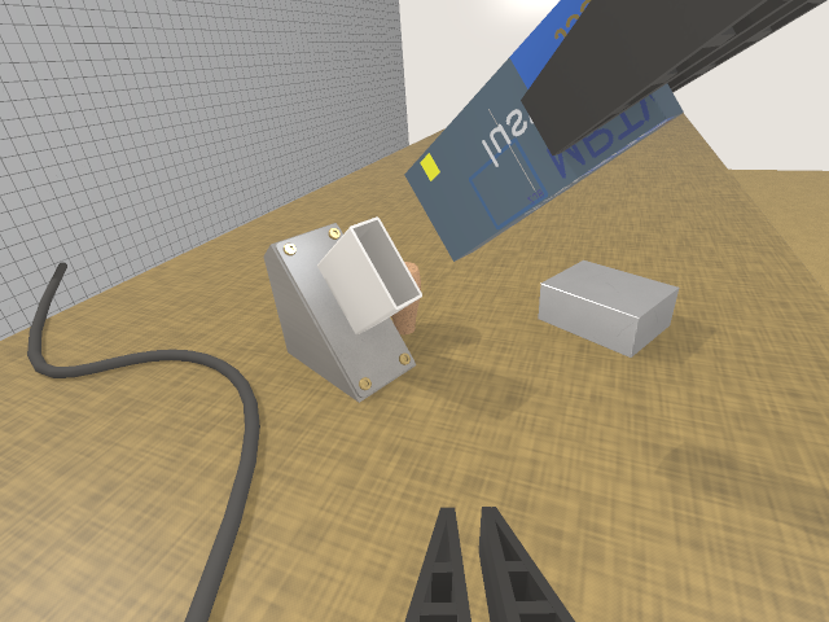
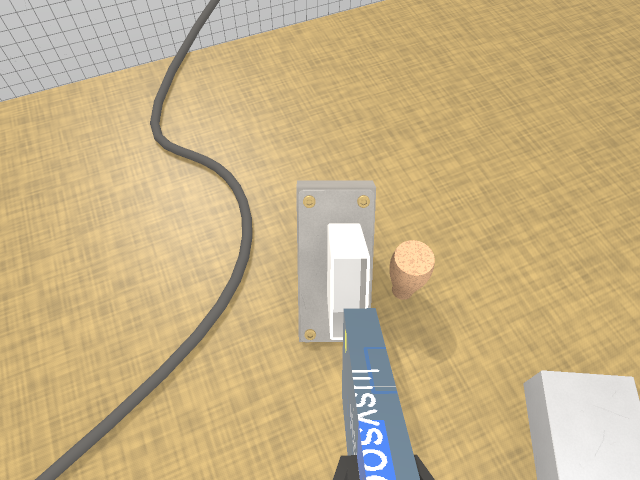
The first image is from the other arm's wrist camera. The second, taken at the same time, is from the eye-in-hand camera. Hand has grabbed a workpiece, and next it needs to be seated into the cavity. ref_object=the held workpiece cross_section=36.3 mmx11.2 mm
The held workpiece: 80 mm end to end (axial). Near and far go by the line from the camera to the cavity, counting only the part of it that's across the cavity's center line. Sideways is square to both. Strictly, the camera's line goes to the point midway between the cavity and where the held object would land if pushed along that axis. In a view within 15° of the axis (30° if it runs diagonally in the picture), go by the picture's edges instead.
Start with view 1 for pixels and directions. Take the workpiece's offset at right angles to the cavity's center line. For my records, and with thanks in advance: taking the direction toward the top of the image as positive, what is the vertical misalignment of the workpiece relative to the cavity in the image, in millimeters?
+1.1 mm
